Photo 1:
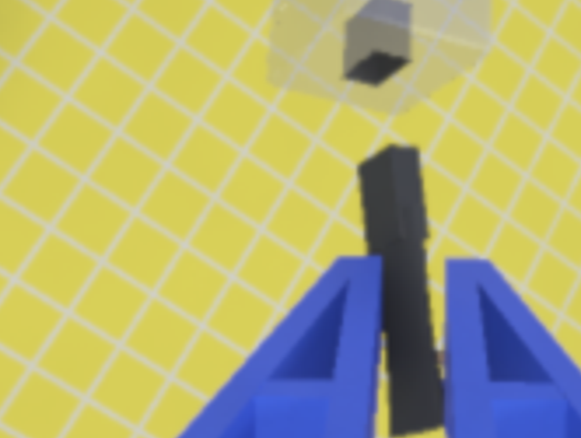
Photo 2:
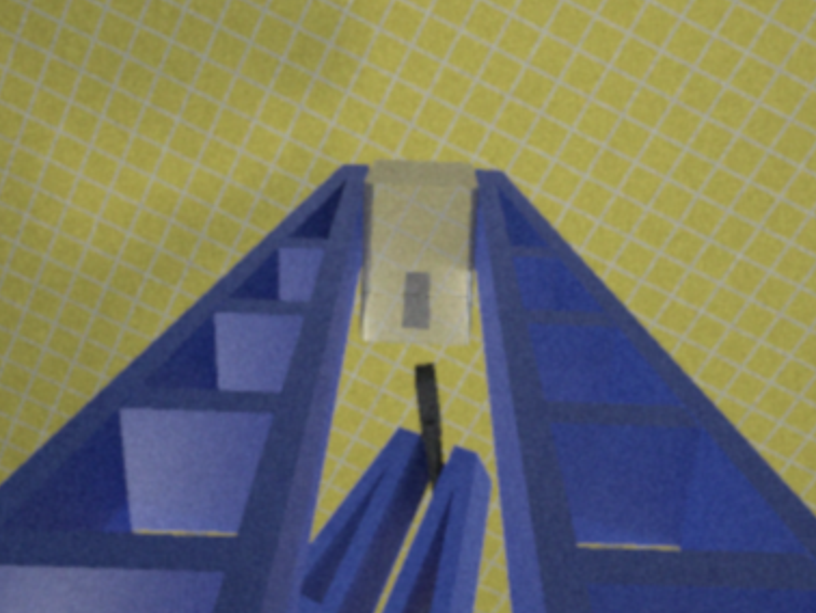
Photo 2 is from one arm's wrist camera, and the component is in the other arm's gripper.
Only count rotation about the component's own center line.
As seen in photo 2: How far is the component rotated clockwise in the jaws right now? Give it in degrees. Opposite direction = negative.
-31
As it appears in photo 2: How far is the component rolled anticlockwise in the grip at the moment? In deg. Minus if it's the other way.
31
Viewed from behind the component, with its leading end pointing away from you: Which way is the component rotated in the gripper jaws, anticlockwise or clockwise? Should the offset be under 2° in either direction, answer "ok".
Clockwise
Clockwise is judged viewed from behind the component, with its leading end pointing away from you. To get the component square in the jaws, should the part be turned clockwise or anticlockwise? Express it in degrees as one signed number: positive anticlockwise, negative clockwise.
31
